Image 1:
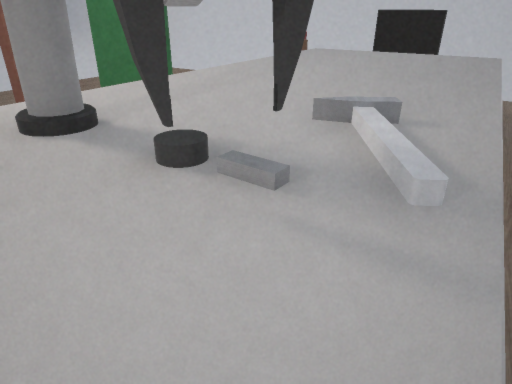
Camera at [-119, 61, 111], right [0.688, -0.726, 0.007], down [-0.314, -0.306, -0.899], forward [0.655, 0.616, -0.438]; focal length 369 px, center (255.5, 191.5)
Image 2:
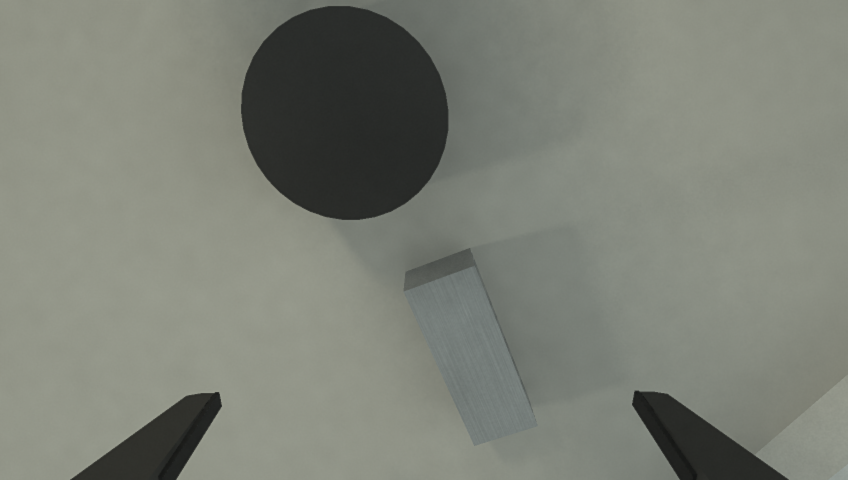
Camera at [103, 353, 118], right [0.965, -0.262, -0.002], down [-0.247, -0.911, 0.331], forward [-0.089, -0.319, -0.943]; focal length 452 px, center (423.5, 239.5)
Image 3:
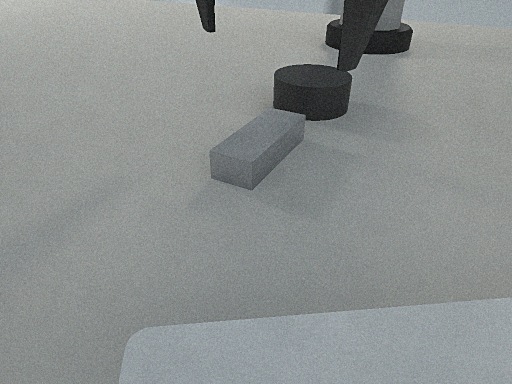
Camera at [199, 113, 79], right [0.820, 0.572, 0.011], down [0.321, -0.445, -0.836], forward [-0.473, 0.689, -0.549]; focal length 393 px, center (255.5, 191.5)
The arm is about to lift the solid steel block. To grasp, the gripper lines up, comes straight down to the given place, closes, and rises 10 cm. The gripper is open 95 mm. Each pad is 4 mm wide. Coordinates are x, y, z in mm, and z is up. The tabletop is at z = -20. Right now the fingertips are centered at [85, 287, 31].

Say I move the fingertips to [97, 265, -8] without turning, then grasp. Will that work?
Yes.
